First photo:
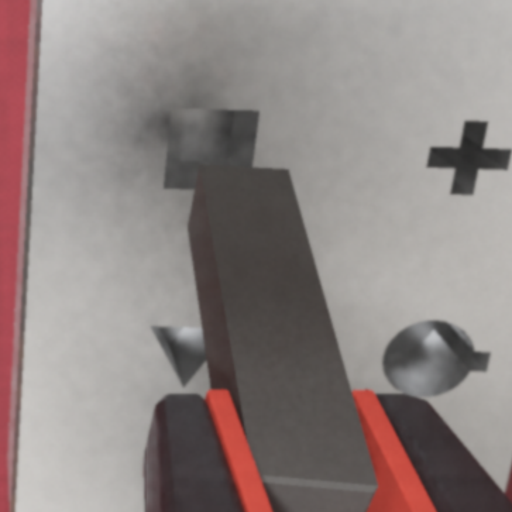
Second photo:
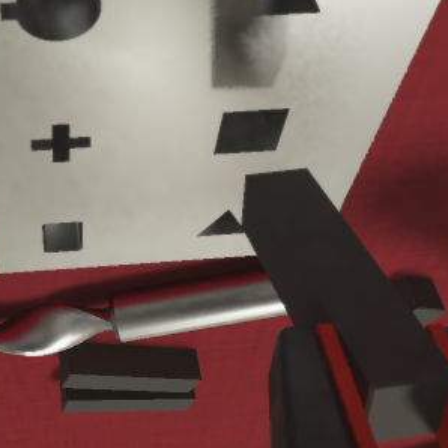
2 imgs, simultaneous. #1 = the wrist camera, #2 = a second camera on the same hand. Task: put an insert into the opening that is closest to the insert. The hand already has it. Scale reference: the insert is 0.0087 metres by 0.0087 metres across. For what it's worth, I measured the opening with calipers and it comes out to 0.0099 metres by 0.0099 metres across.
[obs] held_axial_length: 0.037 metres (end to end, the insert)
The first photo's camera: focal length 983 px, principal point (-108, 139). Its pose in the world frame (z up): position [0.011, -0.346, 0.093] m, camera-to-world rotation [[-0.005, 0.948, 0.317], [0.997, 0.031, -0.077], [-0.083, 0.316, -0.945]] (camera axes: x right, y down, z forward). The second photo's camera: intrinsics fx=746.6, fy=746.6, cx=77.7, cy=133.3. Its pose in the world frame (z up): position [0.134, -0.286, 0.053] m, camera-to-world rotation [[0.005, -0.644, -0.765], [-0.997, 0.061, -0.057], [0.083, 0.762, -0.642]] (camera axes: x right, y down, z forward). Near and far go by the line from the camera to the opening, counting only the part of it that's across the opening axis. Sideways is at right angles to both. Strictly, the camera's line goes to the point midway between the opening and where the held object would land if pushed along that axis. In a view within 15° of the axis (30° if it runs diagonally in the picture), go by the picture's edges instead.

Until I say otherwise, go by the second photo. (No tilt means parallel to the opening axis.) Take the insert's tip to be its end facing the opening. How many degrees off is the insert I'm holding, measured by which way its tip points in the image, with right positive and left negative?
-10°

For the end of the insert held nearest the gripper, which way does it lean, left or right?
right

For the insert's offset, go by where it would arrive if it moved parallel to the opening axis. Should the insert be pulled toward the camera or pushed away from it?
pushed

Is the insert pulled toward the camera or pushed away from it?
pulled

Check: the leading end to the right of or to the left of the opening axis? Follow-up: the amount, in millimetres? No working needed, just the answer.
0.3 mm right

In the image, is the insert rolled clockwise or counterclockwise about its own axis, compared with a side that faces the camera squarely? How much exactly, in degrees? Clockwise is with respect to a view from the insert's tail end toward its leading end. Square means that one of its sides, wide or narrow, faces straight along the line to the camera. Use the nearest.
30 deg clockwise

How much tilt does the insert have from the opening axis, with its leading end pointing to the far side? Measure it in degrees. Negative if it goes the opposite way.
17

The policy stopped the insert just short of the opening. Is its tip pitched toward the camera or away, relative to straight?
Its tip is pitched away from the camera.
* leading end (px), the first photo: (235, 196)
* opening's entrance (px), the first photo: (210, 150)
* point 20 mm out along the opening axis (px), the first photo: (256, 217)
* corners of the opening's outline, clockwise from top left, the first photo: (171, 108), (259, 110), (249, 191), (163, 188)
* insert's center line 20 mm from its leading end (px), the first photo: (266, 345)
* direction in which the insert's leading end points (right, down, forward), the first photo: [0.14, -0.61, 0.78]
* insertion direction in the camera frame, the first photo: [0.08, -0.32, 0.95]
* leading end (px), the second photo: (272, 195)
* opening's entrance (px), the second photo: (250, 132)
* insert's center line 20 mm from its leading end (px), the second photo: (333, 294)
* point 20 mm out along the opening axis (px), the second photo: (284, 245)
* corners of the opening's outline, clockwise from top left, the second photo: (223, 112), (289, 108), (275, 150), (213, 154)
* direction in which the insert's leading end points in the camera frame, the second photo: [-0.14, -0.50, 0.85]
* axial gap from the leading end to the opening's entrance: 12.4 mm
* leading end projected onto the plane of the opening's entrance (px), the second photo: (251, 128)
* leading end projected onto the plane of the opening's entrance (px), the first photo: (209, 157)
